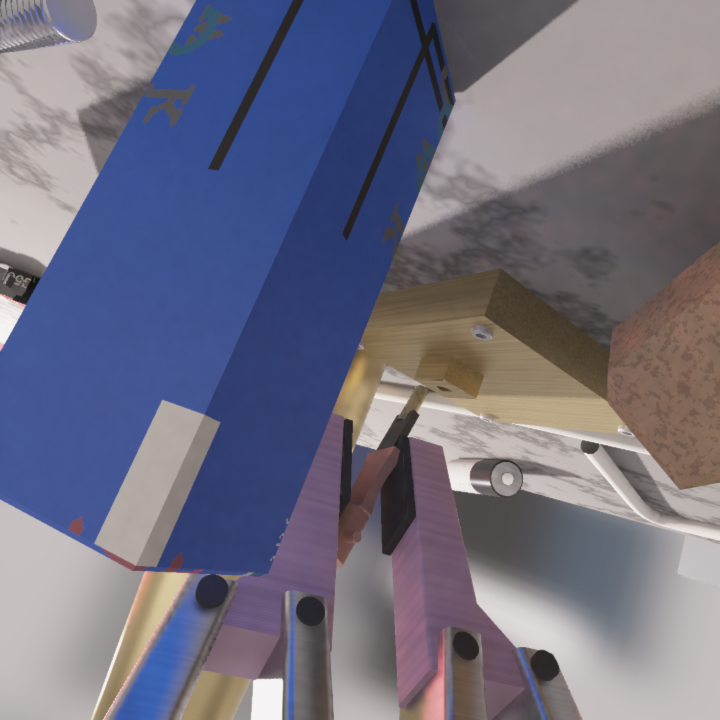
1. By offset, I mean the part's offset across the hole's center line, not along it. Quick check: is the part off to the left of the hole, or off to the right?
It's off to the left.
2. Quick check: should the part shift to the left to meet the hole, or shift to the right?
It should shift to the right.
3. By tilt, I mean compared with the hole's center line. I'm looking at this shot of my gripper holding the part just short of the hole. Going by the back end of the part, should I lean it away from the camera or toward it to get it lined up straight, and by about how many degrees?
Away from the camera, 24°
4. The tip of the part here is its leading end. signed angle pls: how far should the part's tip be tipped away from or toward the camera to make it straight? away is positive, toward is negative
-24°
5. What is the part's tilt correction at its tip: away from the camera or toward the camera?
The tip needs 24° toward the camera.
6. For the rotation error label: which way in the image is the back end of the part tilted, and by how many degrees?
Left, 8°
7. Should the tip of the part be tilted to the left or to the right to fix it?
The tip should be tilted to the left.
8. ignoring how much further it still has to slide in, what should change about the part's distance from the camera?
make it farther
